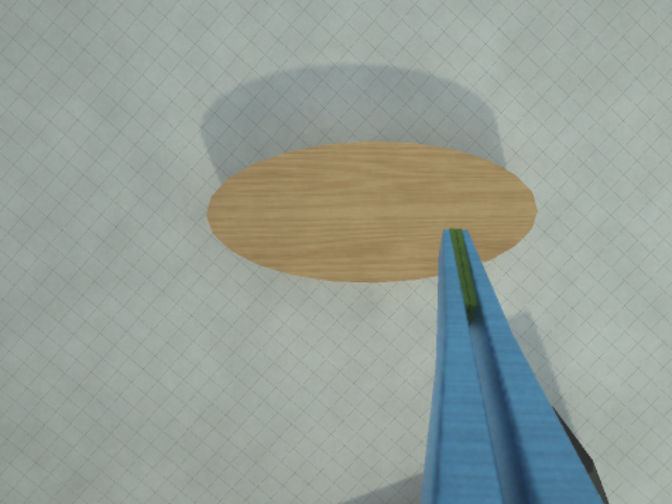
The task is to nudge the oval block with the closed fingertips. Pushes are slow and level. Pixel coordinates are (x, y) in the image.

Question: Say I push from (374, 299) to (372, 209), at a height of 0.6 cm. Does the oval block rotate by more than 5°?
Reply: No
